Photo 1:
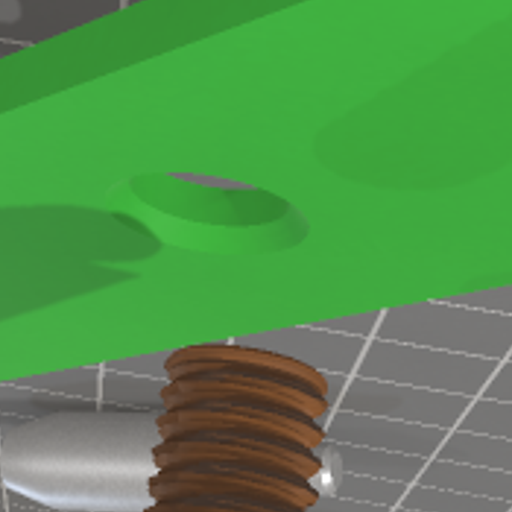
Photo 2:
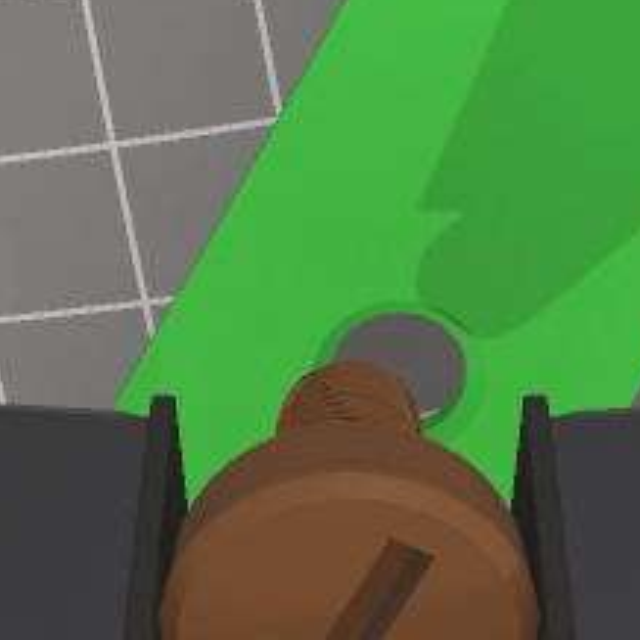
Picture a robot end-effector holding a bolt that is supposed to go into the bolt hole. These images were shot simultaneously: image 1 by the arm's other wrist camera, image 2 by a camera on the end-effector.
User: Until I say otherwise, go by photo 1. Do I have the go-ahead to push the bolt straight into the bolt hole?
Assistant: Not yet. Shift the bolt 3.7 mm left and 0.6 mm to the near side. Then push it straight in.
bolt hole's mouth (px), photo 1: [206, 215]
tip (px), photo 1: [247, 369]
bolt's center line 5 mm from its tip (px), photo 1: [236, 461]
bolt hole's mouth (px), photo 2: [399, 380]
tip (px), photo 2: [348, 423]
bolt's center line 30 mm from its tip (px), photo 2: [349, 611]
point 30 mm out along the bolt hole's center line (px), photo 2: [414, 550]
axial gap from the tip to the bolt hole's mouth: 8.4 mm
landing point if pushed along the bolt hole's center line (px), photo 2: [348, 383]
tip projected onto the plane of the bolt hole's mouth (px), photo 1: [264, 228]
